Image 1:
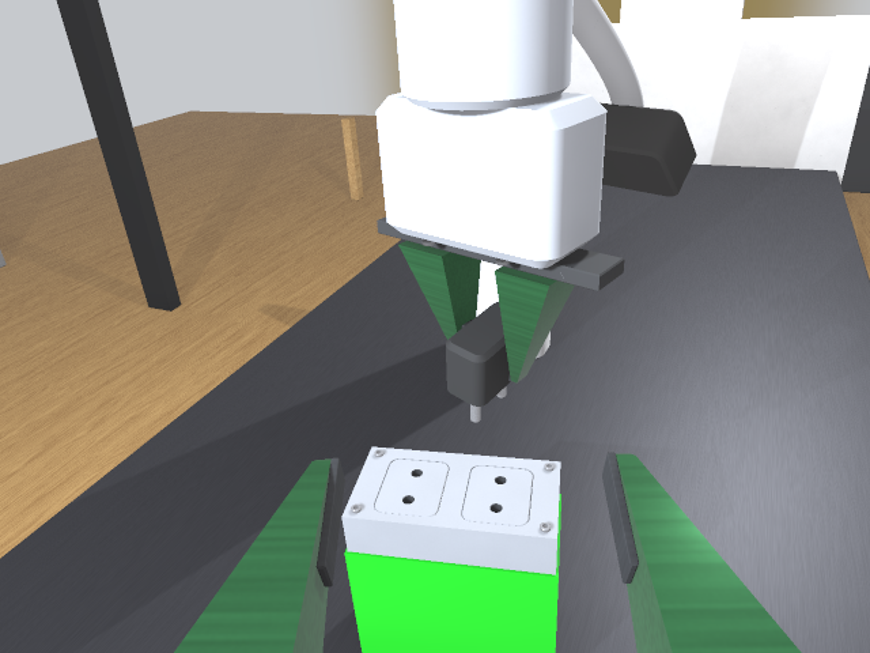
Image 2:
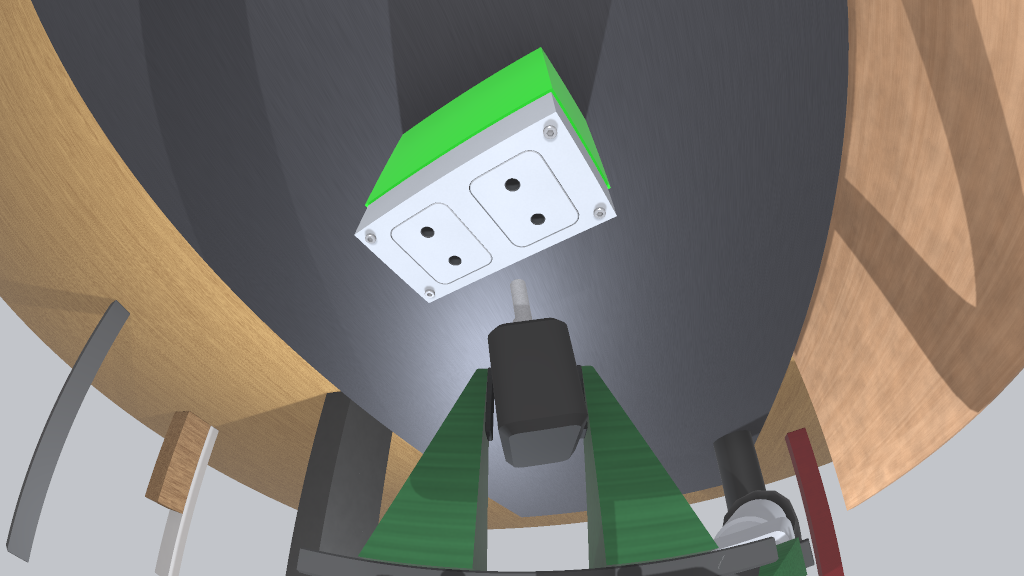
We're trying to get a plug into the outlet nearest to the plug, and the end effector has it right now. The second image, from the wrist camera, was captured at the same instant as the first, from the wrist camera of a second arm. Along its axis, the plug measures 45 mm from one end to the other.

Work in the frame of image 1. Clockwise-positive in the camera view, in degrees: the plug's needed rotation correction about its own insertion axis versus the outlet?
-30°
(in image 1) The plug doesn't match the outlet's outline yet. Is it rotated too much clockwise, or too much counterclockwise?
It's rotated too much clockwise.
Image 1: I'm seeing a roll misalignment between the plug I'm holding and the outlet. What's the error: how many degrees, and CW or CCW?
30° CW
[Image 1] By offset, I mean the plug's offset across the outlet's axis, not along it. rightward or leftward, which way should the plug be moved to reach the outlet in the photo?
rightward
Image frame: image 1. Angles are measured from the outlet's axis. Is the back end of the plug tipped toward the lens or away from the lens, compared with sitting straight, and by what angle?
Toward the lens, 10°
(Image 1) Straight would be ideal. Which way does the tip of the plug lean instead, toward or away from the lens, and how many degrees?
Away from the lens, 10°
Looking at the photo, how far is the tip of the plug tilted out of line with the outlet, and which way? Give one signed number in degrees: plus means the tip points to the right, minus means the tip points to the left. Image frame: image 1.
-2°
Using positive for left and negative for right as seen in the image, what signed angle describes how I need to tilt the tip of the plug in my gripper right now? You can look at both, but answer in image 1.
-2°
